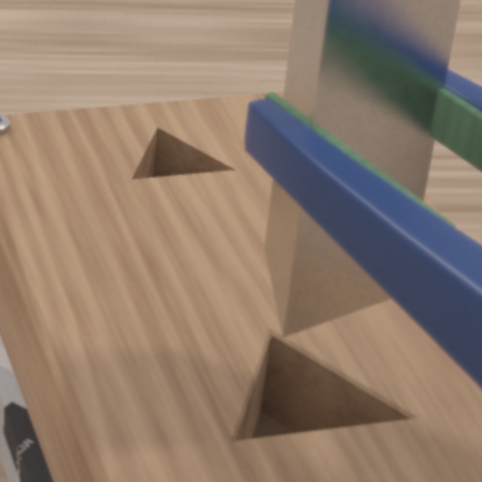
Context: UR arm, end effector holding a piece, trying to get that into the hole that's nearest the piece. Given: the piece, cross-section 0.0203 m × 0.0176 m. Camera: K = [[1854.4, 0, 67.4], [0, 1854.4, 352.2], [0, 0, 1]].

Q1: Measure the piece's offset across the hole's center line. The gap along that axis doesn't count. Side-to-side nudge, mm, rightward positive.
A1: 0.6 mm
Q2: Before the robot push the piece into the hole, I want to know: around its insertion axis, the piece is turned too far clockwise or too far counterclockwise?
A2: Too far counterclockwise
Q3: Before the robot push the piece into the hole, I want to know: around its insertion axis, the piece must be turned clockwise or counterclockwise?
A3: Clockwise
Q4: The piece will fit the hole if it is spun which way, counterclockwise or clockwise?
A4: clockwise
